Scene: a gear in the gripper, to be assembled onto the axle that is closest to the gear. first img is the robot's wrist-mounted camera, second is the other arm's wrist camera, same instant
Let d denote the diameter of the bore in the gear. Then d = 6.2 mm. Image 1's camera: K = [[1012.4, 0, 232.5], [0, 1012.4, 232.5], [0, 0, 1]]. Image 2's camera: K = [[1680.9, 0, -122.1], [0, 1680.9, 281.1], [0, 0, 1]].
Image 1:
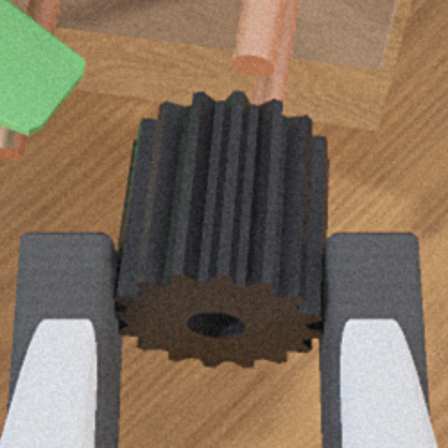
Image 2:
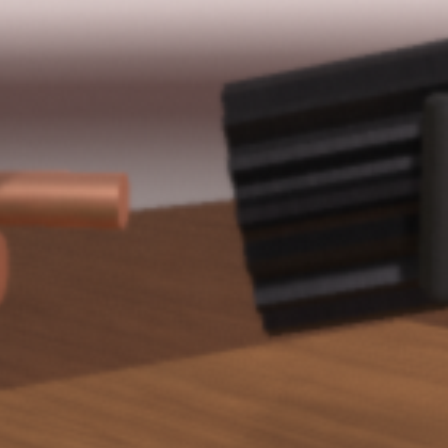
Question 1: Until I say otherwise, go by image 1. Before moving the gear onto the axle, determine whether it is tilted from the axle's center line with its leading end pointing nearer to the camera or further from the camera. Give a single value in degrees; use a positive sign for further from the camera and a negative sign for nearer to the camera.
+12
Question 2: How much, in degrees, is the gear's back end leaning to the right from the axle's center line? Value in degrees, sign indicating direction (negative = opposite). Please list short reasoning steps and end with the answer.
Leading end at (231, 151)
20 mm back along its center line: (217, 305)
If it were straight, that would be at (202, 317)
The difference has a component of 12.8 px to the right
At about 9.25 px/mm, that's 12.8 / 9.25 = 1.4 mm
Its back end leans asin(1.4 / 20) = 4° that way, so its leading end points to the left
Final answer: +4
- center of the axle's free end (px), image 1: (252, 65)
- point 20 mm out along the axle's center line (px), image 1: (226, 221)
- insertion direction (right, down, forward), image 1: [0.16, -0.93, 0.32]
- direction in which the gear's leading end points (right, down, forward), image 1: [0.07, -0.86, 0.51]
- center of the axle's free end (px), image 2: (123, 201)
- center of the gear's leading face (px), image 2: (246, 210)
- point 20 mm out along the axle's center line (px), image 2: (349, 206)
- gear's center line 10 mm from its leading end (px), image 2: (361, 189)
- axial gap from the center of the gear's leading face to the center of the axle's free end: 11.2 mm
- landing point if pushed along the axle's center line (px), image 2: (121, 207)
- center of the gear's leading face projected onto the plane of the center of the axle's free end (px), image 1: (246, 66)
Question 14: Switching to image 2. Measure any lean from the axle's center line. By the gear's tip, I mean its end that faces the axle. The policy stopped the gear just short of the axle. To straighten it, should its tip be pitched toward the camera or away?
Its tip should be pitched away from the camera.
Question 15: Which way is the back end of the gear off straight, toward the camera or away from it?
Away from the camera, by 4°.
